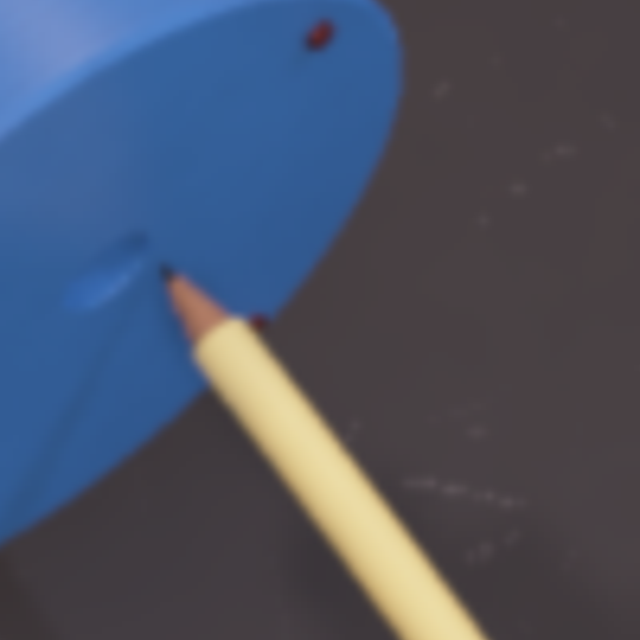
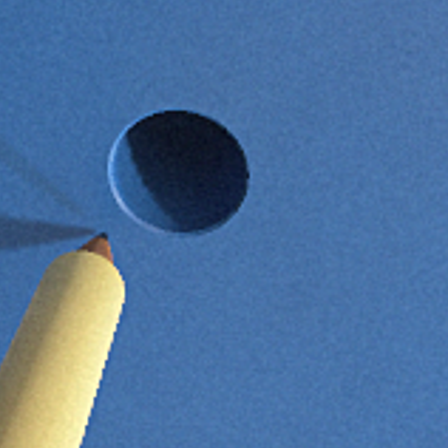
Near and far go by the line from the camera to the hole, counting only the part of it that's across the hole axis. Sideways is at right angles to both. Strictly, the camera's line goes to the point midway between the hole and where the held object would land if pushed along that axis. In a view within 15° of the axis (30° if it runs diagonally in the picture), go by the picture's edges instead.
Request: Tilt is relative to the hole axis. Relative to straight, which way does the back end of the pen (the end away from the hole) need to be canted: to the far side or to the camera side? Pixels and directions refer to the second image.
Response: Far side
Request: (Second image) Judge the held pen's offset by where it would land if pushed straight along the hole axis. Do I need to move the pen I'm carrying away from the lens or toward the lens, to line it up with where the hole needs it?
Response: I need to move it toward the lens.
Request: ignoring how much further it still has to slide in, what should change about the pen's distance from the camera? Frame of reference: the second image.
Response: make it closer
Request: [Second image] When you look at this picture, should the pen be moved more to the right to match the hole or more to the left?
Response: right
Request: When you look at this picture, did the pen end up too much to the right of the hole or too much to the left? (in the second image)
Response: left
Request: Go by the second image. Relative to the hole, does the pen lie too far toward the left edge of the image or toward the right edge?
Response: It lies too far toward the left edge.
